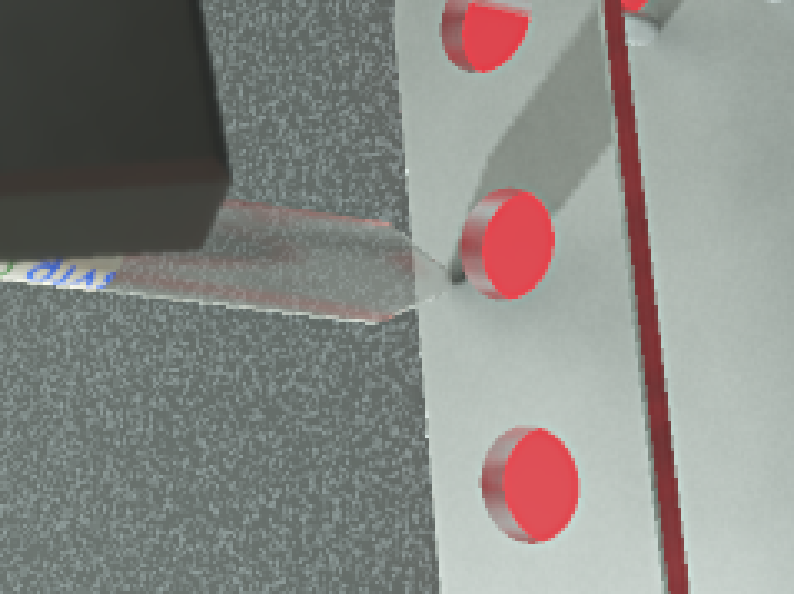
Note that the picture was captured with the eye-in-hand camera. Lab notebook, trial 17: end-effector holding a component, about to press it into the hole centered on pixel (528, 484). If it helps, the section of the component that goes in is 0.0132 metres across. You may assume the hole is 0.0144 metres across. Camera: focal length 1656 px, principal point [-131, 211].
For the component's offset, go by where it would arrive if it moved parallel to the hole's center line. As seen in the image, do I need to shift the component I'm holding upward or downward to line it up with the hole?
downward

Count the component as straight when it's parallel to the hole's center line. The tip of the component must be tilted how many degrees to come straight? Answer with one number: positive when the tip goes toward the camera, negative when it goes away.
-4.1°

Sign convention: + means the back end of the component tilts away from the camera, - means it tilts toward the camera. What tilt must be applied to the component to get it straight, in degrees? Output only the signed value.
-4.1

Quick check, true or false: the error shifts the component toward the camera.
False
